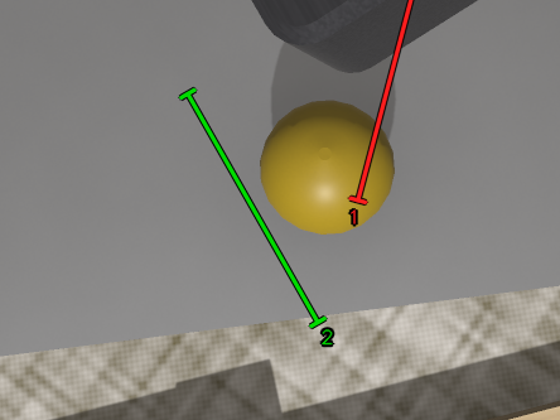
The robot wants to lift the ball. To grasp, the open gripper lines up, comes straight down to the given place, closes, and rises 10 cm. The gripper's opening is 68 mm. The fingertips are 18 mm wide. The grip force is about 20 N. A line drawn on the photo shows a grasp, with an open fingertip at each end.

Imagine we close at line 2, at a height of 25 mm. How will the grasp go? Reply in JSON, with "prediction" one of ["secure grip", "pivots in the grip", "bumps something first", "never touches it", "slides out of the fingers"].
{"prediction": "slides out of the fingers"}
